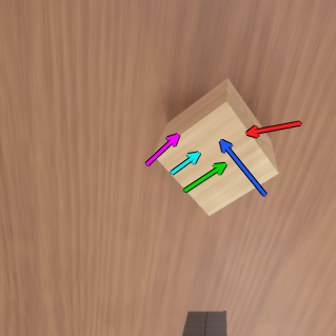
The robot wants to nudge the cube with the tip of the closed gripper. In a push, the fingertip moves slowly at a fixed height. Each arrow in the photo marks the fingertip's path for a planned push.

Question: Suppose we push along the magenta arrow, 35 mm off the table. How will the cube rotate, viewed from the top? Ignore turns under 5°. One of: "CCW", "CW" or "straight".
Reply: CW
